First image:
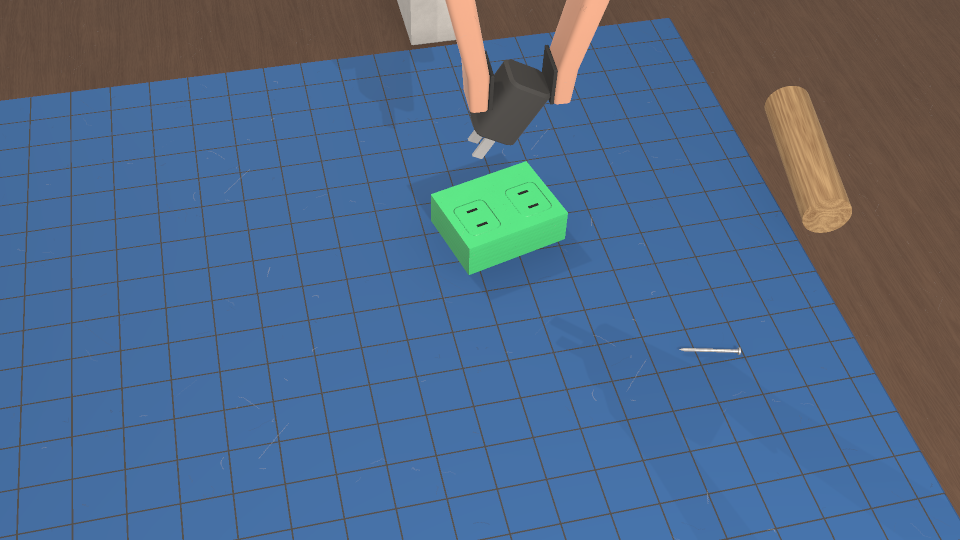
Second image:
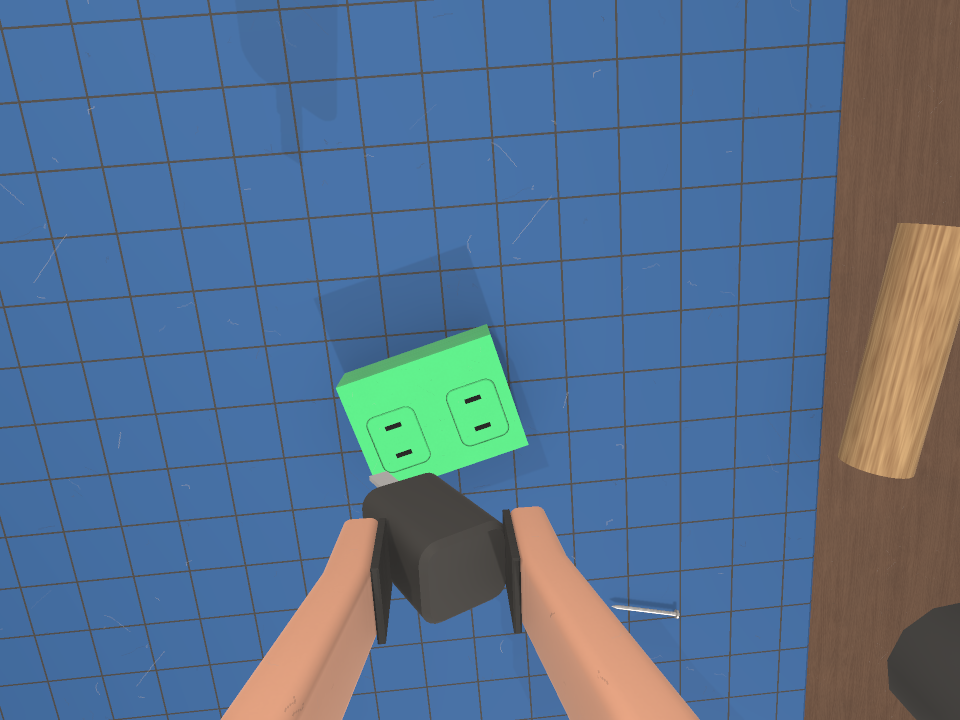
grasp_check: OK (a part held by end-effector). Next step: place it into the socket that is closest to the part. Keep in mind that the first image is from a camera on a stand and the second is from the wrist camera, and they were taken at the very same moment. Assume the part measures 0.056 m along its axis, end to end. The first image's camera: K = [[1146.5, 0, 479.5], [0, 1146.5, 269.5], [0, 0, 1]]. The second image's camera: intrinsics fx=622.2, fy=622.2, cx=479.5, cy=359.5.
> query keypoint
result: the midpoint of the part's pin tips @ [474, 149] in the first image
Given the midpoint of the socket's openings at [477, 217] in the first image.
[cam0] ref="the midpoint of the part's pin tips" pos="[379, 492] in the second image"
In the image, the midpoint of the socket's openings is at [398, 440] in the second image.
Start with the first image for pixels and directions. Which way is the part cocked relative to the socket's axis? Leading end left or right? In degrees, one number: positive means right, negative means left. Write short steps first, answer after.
Leading end at [474, 149]
50 mm back along its center line: [522, 84]
If it were straight, that would be at [476, 78]
The difference has a component of 46.5 px right
At about 1.89 px/mm, that's 46.5 / 1.89 = 24.6 mm
Its rear end leans asin(24.6 / 50) = 29° that way, so its leading end points left
Final answer: -29
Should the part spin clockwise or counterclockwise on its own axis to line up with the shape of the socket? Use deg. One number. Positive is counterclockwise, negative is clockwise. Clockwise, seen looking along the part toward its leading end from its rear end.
17
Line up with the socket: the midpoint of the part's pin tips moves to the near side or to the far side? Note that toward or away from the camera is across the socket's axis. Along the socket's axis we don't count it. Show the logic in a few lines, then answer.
The first image: leading end at [474, 149], socket at [477, 217]
The second image: leading end at [379, 492], socket at [398, 440]
Let g be the gap along the axis, d the offset away from the first image's camera, and s the offset to the right in the first image
s ≈ -2.9 mm
In the first image it looks 37.9 mm out along the axis: 0.7 g + 0.71 d = 37.9
In the second image it looks 18.2 mm out along the axis: 0.37 g - 0.93 d - 0.04 s = 18.2
Solving: g = 52.6 mm, d = 1.5 mm
Final answer: near side
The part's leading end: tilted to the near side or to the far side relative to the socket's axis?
near side
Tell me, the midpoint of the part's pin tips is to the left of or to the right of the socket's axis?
left
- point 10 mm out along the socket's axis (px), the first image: [477, 205]
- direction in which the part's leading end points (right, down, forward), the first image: [-0.52, 0.63, 0.58]
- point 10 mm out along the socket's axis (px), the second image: [396, 449]
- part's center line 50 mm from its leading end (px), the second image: [456, 563]
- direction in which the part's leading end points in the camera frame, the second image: [-0.55, -0.21, 0.81]
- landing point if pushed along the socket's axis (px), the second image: [392, 436]
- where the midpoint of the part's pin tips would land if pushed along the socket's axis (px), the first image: [472, 215]
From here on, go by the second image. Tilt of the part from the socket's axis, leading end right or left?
left
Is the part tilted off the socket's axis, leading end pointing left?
yes
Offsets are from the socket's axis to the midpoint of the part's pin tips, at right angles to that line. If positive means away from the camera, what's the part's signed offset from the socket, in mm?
-1.3 mm
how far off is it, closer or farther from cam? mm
closer, 1.3 mm
